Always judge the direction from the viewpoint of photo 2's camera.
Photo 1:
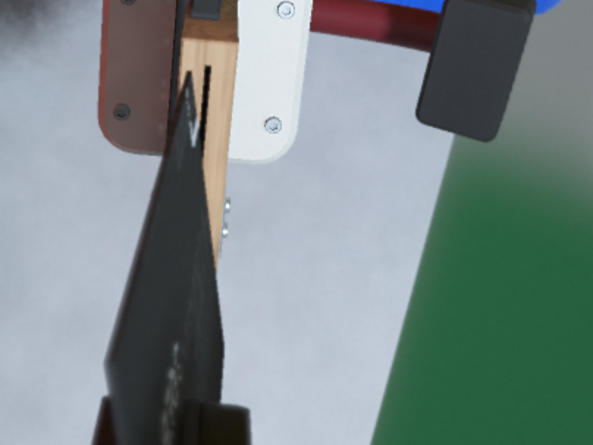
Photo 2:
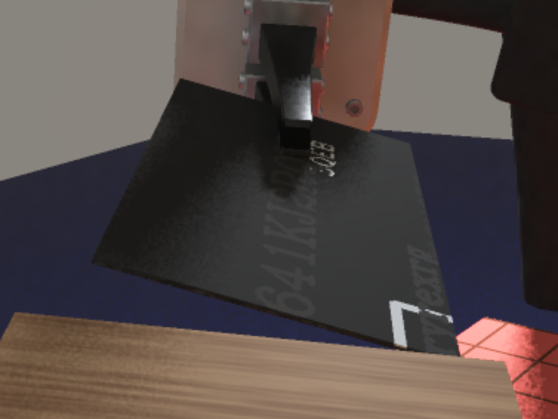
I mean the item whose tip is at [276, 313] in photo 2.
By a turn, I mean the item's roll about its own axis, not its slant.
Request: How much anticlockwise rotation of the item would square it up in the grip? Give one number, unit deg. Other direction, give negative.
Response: +11
